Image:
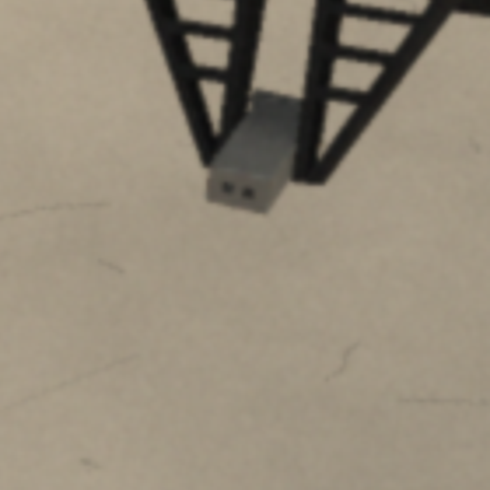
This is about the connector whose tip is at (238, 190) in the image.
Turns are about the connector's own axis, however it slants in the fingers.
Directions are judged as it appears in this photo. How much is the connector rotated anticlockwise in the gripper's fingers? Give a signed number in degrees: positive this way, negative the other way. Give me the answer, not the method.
-4

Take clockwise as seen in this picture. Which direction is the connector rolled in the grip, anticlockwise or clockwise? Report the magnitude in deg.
4 deg clockwise

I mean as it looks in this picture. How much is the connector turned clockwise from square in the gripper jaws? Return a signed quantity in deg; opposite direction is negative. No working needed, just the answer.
4

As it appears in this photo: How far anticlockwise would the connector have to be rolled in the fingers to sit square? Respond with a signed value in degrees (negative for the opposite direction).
4
